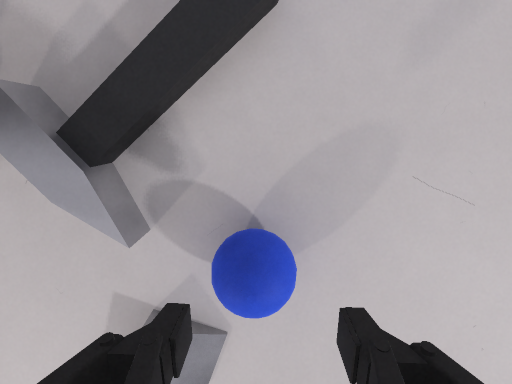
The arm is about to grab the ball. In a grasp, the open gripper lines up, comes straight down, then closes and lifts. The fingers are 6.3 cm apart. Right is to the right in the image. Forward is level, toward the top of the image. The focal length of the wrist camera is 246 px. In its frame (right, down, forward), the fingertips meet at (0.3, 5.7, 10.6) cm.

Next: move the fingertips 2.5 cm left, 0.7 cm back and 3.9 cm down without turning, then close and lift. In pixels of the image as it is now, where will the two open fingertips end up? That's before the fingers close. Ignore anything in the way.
(170, 281) and (275, 283)

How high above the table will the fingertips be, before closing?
3.9 cm

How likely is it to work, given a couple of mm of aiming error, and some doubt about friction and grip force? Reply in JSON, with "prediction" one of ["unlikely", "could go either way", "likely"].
{"prediction": "unlikely"}
